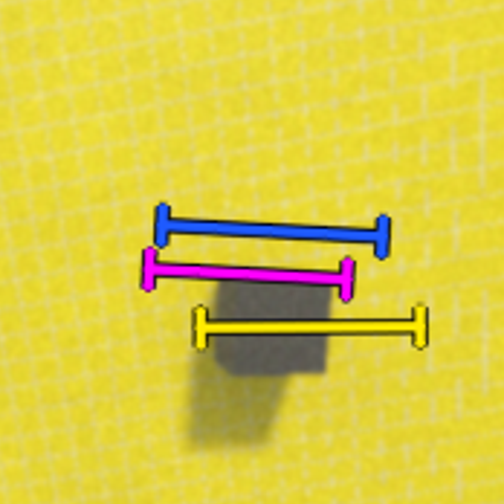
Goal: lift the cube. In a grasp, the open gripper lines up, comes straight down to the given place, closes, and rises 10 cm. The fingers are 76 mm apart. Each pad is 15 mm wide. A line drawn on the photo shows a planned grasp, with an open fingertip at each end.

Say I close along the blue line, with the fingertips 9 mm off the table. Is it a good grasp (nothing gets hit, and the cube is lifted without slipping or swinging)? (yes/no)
no
